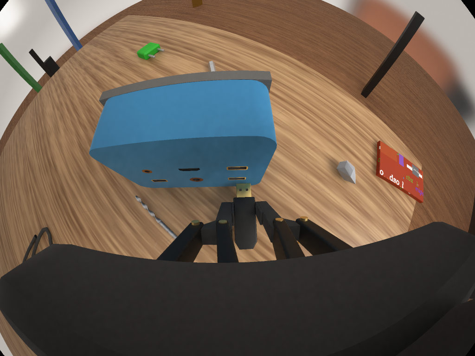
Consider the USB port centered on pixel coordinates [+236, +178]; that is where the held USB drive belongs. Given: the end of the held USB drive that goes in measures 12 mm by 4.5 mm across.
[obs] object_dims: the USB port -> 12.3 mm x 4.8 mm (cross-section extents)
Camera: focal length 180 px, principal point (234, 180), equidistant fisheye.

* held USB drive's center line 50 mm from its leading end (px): (246, 244)
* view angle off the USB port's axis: 73°
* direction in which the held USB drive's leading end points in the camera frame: [-0.04, -0.96, 0.28]
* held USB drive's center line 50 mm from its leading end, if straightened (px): (245, 244)
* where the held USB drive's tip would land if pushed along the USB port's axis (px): (243, 181)
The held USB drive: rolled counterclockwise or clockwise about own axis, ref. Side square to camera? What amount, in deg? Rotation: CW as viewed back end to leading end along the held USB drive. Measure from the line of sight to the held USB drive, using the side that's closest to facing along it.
Unclear from this view: somewhere between 11° clockwise and 22° counterclockwise. A closer look or another angle would help.
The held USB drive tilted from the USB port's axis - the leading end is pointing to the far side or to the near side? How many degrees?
0°
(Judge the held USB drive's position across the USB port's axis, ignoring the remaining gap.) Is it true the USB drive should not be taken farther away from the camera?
Yes
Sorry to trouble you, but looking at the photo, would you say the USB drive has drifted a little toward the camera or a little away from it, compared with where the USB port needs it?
away
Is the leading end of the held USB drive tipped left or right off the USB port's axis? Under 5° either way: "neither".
neither
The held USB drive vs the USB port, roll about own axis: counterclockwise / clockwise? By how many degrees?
Can't tell exactly from this view: probably between 29° clockwise and 4° counterclockwise. I'd look again from closer, or from another side.
